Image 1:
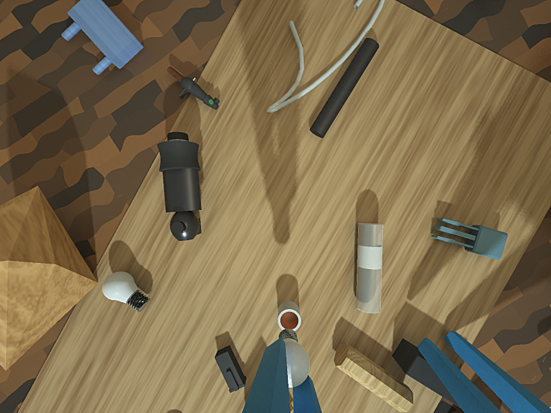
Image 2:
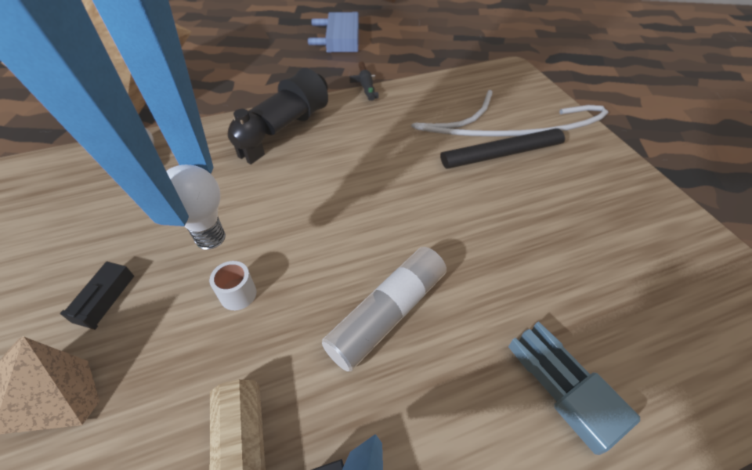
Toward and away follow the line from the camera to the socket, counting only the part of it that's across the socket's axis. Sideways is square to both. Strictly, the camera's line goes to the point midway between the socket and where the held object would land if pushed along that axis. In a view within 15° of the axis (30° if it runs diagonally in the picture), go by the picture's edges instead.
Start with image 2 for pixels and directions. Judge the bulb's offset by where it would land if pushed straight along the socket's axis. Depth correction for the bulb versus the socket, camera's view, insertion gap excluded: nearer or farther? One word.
nearer
